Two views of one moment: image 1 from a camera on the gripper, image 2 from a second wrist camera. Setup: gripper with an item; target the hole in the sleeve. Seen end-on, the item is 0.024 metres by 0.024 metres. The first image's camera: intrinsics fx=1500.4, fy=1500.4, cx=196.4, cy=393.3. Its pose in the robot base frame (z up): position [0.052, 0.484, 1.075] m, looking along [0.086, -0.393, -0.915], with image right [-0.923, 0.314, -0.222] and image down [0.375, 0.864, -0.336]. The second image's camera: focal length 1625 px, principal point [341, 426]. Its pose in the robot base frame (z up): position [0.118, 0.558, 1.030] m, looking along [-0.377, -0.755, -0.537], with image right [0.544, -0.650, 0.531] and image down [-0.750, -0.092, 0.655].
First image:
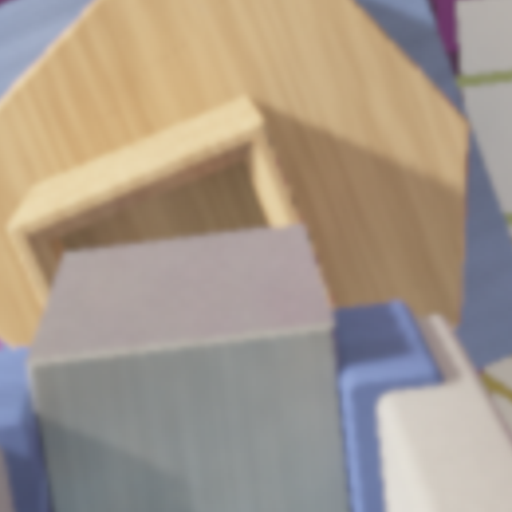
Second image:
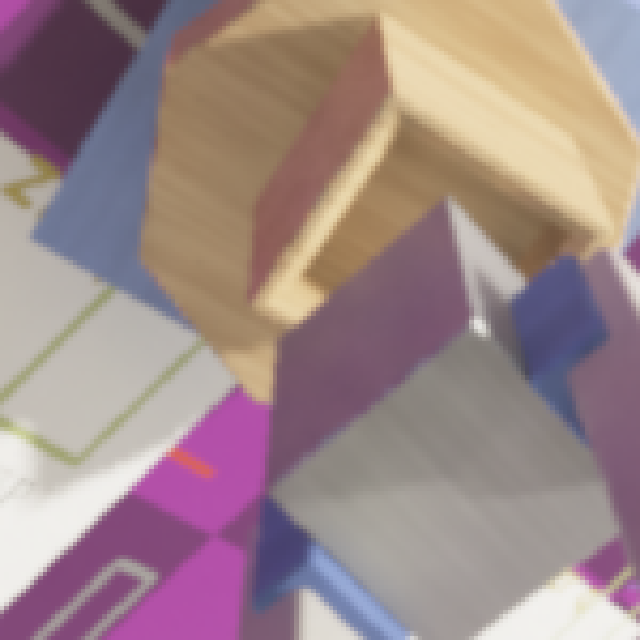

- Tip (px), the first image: [198, 351]
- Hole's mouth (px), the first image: [187, 300]
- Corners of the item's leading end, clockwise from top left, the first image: [64, 252], [302, 222], [326, 446], [99, 473]
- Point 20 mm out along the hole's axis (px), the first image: [188, 339]
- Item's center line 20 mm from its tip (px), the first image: [198, 416]
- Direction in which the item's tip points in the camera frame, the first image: [0.00, -0.32, 0.95]
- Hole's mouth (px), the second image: [430, 269]
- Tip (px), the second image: [434, 347]
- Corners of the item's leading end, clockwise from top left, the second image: [276, 338], [447, 194], [590, 355], [421, 488]
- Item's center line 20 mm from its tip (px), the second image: [445, 423]
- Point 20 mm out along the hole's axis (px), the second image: [443, 338]
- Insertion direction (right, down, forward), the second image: [-0.02, -0.46, 0.89]
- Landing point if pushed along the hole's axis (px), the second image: [420, 269]
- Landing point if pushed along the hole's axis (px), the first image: [195, 306]
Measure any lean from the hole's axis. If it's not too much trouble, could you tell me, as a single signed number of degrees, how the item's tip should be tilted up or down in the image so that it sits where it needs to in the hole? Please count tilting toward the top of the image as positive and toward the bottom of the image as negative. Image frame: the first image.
-3°
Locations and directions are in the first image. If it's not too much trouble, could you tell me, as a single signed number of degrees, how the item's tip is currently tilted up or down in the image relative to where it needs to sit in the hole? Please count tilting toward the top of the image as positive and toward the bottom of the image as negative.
+3°
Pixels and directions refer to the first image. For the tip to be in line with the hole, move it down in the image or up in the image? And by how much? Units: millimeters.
0.7 mm up
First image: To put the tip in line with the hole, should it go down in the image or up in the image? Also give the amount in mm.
0.7 mm up
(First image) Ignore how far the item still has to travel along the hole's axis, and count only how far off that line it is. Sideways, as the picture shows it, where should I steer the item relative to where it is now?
Further left
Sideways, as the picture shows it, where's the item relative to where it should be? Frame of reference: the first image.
Too far right
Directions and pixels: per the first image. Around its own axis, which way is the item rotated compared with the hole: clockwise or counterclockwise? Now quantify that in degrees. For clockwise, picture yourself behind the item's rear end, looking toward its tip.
15° clockwise
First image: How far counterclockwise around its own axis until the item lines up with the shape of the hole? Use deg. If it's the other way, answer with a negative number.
15
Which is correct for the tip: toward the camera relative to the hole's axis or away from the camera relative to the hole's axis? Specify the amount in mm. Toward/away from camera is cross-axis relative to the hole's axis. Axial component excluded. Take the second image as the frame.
0.3 mm toward
